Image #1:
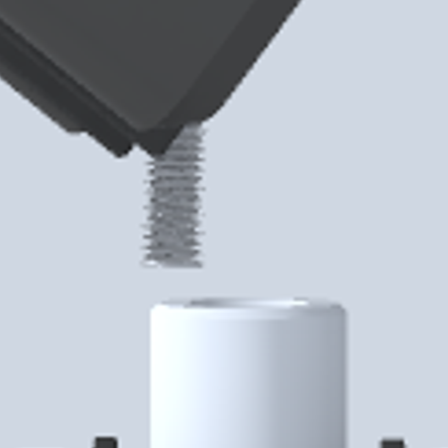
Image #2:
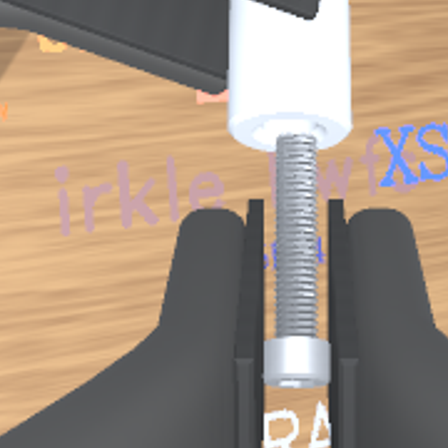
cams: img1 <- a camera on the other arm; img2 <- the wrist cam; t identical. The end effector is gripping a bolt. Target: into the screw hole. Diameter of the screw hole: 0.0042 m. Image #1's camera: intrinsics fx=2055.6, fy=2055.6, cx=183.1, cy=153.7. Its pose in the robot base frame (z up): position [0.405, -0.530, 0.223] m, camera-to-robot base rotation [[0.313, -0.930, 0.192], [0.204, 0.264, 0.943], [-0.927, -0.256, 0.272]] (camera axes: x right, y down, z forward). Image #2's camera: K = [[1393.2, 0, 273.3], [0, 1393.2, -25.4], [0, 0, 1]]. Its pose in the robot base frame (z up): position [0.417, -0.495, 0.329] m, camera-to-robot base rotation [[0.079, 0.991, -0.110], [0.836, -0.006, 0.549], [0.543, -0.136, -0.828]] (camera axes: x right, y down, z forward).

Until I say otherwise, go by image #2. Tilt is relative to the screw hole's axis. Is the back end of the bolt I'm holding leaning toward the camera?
No.

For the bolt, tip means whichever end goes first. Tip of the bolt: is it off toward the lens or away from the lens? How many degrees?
Toward the lens, 2°

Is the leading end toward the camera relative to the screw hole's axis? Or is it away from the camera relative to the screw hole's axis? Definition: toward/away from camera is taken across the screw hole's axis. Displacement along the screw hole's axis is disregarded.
Toward

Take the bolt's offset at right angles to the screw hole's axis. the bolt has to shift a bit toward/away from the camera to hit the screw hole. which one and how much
away, 4 mm

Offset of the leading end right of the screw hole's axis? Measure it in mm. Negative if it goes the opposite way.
0
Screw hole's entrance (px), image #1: (248, 302)
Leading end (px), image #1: (171, 266)
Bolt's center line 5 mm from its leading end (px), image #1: (175, 156)
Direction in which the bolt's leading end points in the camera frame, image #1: [-0.04, 1.00, -0.01]
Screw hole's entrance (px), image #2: (289, 133)
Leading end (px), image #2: (296, 137)
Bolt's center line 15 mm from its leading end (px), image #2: (296, 358)
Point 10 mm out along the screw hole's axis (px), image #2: (289, 269)
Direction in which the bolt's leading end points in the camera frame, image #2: [0.01, -0.90, 0.43]
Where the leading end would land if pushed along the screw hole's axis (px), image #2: (296, 114)
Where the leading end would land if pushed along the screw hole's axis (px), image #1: (171, 304)

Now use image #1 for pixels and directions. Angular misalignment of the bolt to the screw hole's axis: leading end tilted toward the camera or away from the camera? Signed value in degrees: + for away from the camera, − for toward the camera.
-1
